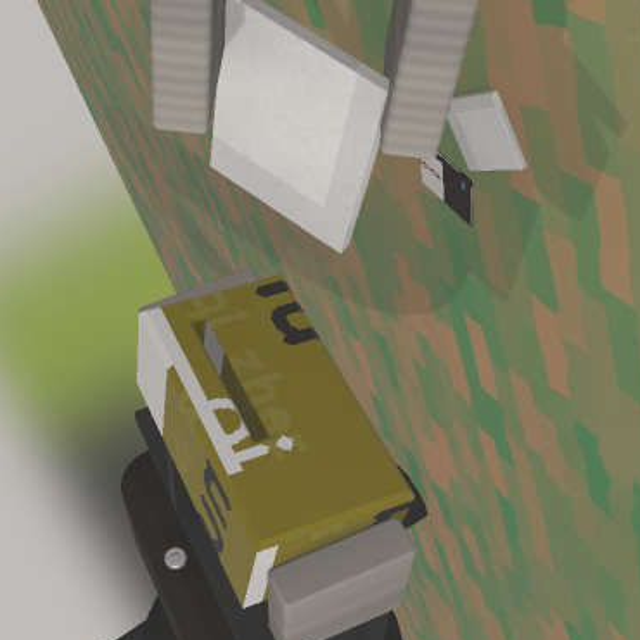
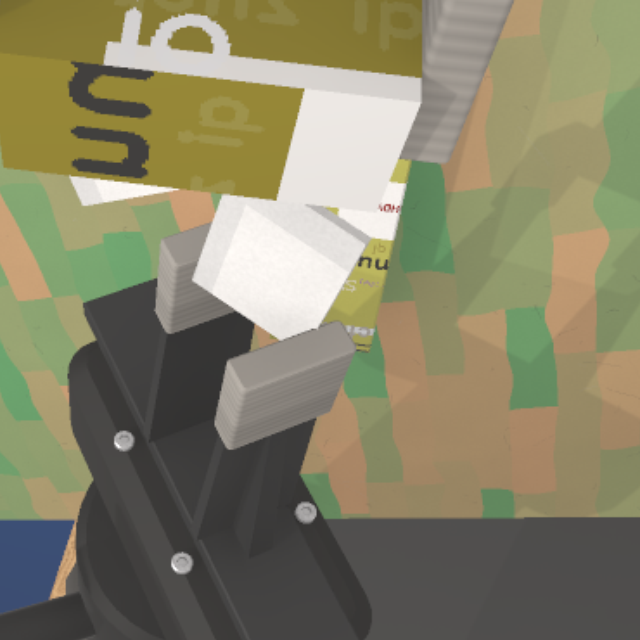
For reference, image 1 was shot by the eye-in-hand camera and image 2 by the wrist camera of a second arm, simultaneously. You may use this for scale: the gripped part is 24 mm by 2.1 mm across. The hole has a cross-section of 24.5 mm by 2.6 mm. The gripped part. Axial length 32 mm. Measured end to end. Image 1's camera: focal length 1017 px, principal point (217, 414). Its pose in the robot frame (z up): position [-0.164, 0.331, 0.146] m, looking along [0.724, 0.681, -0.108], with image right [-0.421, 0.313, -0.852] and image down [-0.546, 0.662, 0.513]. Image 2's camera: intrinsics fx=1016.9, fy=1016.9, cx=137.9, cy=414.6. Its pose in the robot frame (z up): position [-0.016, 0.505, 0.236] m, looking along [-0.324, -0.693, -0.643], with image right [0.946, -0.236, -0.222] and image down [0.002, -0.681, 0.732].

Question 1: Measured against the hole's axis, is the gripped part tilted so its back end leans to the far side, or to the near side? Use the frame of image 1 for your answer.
Near side
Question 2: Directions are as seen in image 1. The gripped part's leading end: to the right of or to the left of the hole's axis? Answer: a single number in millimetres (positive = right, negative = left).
3
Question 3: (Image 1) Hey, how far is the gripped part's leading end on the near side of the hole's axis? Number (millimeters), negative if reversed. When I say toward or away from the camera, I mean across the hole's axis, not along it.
-15
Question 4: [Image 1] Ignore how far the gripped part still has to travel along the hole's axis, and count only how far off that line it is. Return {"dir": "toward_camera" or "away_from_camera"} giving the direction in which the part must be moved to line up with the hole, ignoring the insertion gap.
{"dir": "toward_camera"}
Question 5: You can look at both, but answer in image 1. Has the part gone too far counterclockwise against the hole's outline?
Yes
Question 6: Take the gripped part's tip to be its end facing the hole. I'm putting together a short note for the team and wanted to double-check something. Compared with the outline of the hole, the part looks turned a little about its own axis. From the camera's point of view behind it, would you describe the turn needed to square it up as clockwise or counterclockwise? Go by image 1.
Clockwise
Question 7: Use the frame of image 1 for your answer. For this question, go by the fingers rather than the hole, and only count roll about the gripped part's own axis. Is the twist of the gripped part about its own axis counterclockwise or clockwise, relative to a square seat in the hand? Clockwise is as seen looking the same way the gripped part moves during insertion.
Clockwise
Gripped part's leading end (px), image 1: (278, 205)
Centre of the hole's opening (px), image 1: (229, 375)
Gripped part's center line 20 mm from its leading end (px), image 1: (296, 109)
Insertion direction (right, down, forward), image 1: [-0.08, 0.56, 0.82]
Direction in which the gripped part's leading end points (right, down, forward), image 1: [-0.06, 0.44, 0.90]
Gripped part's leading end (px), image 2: (302, 198)
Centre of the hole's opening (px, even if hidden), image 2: (239, 146)
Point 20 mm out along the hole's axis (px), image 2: (223, 237)
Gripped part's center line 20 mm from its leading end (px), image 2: (267, 275)
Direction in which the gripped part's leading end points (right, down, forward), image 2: [0.16, -0.46, -0.87]
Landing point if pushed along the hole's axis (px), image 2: (333, 94)
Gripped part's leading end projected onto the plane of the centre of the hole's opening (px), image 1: (260, 305)
